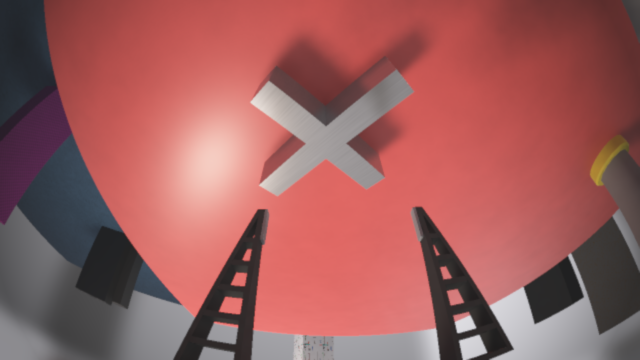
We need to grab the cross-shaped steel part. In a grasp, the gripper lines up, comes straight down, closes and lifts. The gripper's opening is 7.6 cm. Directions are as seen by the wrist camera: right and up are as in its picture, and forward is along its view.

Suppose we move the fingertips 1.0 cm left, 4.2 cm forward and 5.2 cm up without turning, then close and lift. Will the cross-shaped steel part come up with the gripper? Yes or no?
Yes

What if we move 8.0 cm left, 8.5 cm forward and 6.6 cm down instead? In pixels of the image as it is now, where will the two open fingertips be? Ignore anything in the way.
[210, 265] and [286, 270]

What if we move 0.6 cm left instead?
[258, 211] and [401, 209]

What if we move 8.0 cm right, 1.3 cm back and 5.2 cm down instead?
[419, 306] and [518, 283]

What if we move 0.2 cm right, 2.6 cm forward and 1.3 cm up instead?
[280, 185] and [399, 184]

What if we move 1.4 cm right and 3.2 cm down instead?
[297, 270] and [430, 263]

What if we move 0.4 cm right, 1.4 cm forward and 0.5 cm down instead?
[281, 217] and [408, 214]

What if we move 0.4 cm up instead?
[268, 204] and [411, 202]

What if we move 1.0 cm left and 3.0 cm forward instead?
[263, 205] and [381, 204]
